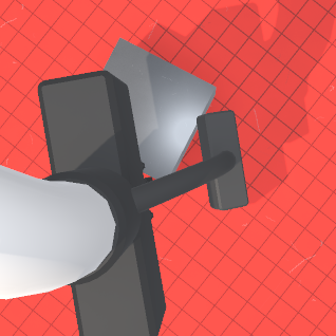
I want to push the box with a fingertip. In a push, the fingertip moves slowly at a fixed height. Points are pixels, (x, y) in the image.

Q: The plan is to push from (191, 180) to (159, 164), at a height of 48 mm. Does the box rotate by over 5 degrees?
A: Yes.
